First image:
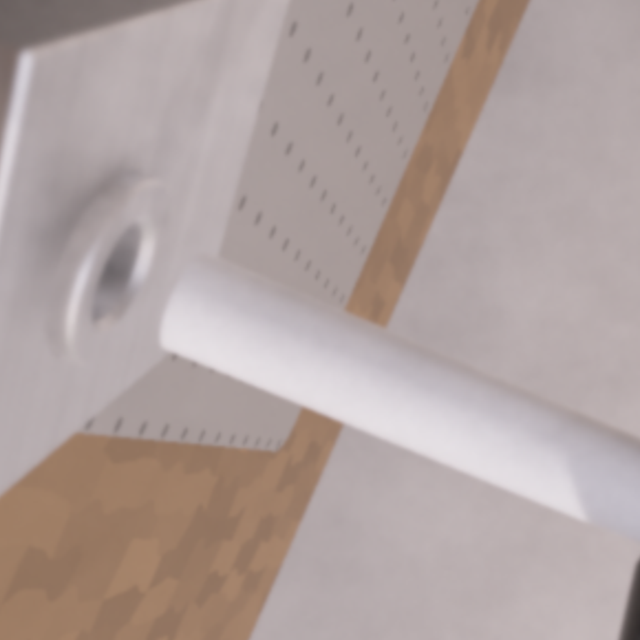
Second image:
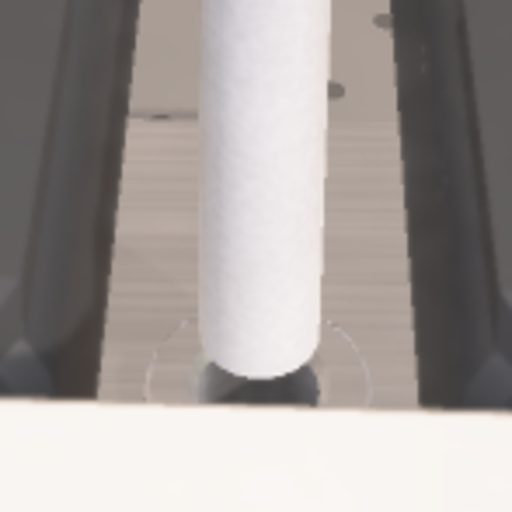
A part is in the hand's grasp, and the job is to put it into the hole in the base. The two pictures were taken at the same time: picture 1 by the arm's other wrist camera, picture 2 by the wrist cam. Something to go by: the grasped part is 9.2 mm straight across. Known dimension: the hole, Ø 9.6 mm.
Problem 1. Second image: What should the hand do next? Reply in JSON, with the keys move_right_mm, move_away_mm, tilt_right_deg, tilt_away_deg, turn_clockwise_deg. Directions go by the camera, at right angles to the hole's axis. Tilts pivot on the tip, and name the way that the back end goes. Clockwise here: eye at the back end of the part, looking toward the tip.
{"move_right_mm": 0.0, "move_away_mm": 0.1, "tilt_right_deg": 0, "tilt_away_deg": 0, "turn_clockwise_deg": 0}
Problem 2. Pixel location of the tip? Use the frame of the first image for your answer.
(186, 300)
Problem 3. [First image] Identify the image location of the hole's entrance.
(124, 274)
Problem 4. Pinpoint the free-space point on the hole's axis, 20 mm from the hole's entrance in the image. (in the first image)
(341, 365)
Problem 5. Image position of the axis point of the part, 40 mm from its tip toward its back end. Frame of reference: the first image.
(604, 475)
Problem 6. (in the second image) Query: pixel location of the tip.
(259, 330)
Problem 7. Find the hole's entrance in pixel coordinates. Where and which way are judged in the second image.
(258, 383)
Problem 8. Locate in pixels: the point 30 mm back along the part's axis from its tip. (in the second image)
(264, 14)
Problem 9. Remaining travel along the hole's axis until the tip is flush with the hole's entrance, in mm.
5.6 mm
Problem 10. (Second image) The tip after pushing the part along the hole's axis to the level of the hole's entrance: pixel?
(258, 383)
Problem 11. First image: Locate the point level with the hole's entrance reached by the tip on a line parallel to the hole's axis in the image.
(123, 274)
